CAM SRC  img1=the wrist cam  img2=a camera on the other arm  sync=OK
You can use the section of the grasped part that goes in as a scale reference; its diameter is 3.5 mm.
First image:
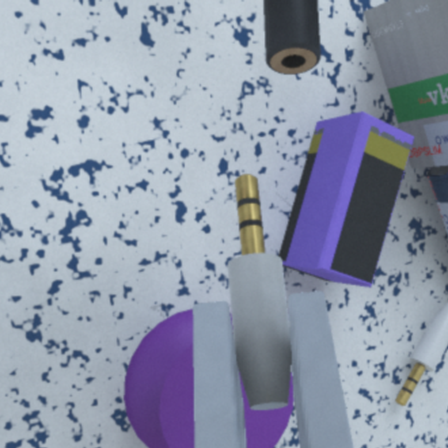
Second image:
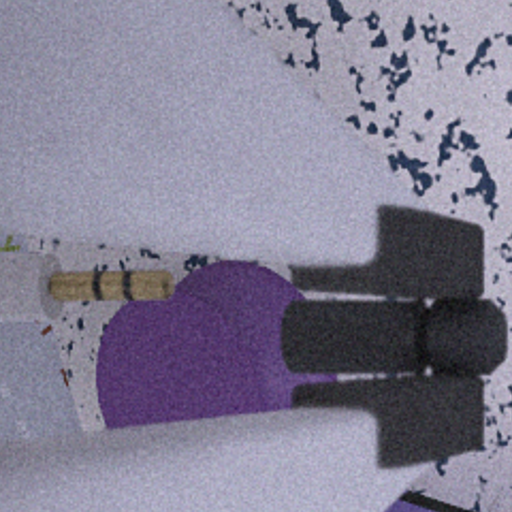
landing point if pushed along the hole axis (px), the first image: (242, 76)
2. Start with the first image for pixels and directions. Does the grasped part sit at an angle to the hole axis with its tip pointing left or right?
left
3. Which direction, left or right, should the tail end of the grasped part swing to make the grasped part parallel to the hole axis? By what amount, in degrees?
4° left
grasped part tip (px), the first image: (245, 177)
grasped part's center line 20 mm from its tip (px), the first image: (258, 303)
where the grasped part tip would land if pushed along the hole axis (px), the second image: (308, 283)
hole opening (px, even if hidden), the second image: (291, 337)
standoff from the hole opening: 1.67 cm
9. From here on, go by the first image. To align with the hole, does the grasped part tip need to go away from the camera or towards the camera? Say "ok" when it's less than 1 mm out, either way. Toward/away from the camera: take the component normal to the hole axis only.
towards
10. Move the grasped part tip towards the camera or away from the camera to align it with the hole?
towards
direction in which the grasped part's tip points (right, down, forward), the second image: [1.00, -0.02, 0.00]
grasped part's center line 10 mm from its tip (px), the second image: (86, 286)
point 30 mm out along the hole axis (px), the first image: (302, 255)
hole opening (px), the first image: (293, 61)
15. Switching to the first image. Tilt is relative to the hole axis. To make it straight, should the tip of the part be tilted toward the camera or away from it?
The tip should be tilted 7° toward the camera.
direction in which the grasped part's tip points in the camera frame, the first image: [-0.08, -0.95, 0.30]
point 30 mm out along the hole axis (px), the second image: (38, 337)
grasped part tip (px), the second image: (171, 284)
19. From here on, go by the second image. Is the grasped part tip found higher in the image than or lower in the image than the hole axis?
higher
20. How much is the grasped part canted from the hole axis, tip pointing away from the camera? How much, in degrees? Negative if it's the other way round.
8
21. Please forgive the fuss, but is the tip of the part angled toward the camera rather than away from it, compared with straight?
No
